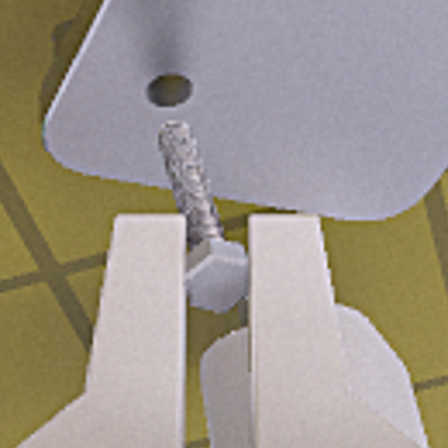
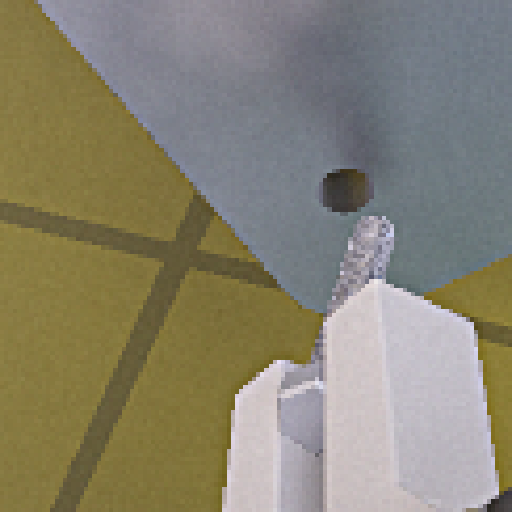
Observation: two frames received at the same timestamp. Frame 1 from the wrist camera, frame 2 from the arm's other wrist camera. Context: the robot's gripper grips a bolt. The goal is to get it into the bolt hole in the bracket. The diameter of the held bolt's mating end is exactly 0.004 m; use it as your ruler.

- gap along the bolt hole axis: 3.9 mm
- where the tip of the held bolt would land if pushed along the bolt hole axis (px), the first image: [170, 109]
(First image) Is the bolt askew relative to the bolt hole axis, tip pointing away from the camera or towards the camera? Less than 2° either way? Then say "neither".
away
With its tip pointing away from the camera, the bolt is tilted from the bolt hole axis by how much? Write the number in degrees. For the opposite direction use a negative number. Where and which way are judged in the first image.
18
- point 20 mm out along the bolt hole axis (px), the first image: [192, 230]
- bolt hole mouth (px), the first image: [169, 90]
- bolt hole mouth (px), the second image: [345, 191]
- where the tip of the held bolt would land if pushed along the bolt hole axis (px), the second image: [372, 204]
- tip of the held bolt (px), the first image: [174, 134]
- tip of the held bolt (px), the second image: [375, 232]
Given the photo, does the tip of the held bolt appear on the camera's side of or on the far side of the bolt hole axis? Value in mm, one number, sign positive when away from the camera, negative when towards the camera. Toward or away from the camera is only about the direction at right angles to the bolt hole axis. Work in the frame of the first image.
3.2
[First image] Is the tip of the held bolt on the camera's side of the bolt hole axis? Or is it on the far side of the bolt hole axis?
far side
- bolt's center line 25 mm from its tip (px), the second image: [325, 388]
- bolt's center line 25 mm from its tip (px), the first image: [212, 260]
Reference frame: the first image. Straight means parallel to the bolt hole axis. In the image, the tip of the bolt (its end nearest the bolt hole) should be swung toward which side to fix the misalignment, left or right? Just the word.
right
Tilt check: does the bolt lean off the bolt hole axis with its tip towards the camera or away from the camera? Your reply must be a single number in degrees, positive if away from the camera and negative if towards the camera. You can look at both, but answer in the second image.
14
